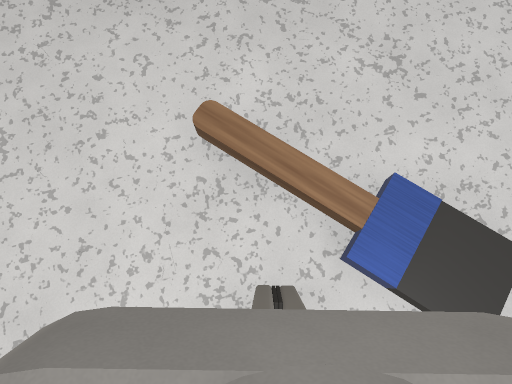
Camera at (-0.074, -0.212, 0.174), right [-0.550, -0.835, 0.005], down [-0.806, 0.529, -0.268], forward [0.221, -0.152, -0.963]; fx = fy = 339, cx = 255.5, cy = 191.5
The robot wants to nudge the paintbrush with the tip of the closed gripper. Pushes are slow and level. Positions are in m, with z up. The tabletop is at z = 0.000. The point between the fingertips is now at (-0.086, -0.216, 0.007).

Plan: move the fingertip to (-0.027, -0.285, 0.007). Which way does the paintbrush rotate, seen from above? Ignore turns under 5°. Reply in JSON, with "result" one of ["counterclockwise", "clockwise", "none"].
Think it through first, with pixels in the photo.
The push goes from (275, 303) to (320, 133).
In the photo, it goes mostly up.
The center of mass is at (371, 218).
The push's line passes left of the center of mass.
Pushing up, left of the center of mass, turns it clockwise.
Answer: {"result": "clockwise"}

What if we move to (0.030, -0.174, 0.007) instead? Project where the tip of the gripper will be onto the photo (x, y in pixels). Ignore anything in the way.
(85, 155)
